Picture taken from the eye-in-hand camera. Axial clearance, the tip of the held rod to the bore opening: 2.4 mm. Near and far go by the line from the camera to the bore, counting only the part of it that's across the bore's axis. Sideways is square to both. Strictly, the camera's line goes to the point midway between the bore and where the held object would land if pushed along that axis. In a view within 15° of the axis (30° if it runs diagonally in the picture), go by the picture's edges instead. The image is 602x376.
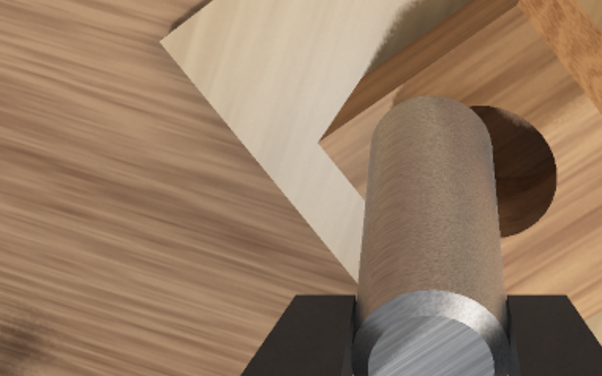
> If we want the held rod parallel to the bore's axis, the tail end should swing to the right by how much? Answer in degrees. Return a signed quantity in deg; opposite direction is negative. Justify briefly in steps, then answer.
Leading end at [431, 145]
50 mm back along its center line: [431, 351]
If it were straight, that would be at [343, 329]
The difference has a component of 89.6 px to the right
At about 9.32 px/mm, that's 89.6 / 9.32 = 9.6 mm
Its tail end leans asin(9.6 / 50) = 11° that way, so its leading end points to the left
Answer: -11
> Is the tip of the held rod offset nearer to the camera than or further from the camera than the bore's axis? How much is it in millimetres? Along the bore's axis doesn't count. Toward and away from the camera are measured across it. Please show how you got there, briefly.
Leading end at [431, 145], bore at [484, 173]
Gap along the axis ≈ 2.4 mm
Pushed straight in, it lands at [434, 138]
Its miss has a component of 12.1 px nearer to the camera
Scale that way ≈ 6.32 px/mm
Offset = 12.1 / 6.32 = 1.9 mm
Answer: Nearer, 1.9 mm
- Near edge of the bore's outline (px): [511, 112]
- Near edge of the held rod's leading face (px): [447, 105]
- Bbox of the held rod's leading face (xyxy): [384, 102, 478, 187]
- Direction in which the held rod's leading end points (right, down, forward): [0.00, -0.35, 0.93]
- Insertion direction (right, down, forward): [0.19, -0.31, 0.93]
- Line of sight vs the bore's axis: 26 degrees
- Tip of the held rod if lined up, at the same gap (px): [482, 180]
